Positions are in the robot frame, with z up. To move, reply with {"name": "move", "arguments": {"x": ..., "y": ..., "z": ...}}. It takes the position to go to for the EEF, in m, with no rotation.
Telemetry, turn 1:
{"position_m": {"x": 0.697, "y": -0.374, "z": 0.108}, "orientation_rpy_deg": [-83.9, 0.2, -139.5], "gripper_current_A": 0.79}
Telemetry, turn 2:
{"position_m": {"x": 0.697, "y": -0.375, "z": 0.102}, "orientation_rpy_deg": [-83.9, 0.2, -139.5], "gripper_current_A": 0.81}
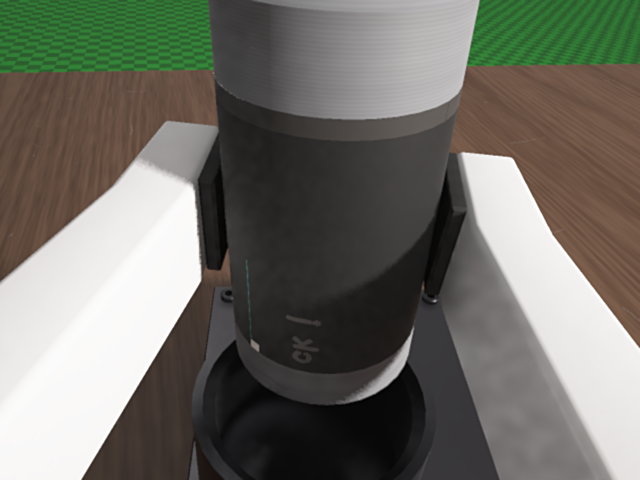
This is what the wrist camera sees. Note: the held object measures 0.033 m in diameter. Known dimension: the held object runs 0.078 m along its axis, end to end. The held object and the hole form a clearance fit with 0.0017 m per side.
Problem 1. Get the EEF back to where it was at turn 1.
{"name": "move", "arguments": {"x": 0.697, "y": -0.374, "z": 0.108}}
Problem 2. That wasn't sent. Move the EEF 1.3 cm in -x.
{"name": "move", "arguments": {"x": 0.684, "y": -0.375, "z": 0.102}}
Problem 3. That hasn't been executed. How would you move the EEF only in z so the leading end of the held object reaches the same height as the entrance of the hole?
{"name": "move", "arguments": {"x": 0.697, "y": -0.375, "z": 0.098}}
